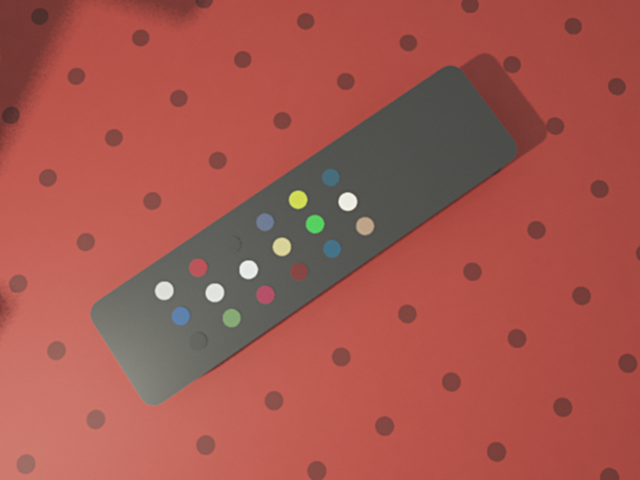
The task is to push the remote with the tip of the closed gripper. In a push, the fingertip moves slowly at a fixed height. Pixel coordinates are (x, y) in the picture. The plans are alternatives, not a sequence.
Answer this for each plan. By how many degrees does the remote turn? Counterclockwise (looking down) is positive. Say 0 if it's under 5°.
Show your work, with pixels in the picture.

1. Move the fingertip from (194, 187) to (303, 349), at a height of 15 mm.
Center of mass: (307, 232)
Looking along the push, its line passes 28 mm right of the center of mass.
Pushing on the right turns it counterclockwise.
Answer: 39

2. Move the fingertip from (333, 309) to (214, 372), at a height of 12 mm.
Center of mass: (307, 232)
Looking along the push, its line passes 33 mm left of the center of mass.
The fingertip meets that side 83° from head-on, so it slides along it, and the force ends up near the center of mass.
Answer: 0

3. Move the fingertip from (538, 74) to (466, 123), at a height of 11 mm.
Center of mass: (307, 232)
The line of the push goes through the center of mass.
That leaves almost no lever to turn it.
Answer: 0

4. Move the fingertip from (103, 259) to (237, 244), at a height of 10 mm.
Center of mass: (307, 232)
Looking along the push, its line passes 2 mm right of the center of mass.
The fingertip meets that side 62° from head-on, so it slides along it, and the force ends up right of the center of mass.
That turns it counterclockwise.
Answer: 12

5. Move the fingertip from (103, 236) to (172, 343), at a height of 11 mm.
Center of mass: (307, 232)
Looking along the push, its line passes 71 mm right of the center of mass.
Pushing on the right turns it counterclockwise.
Answer: 19
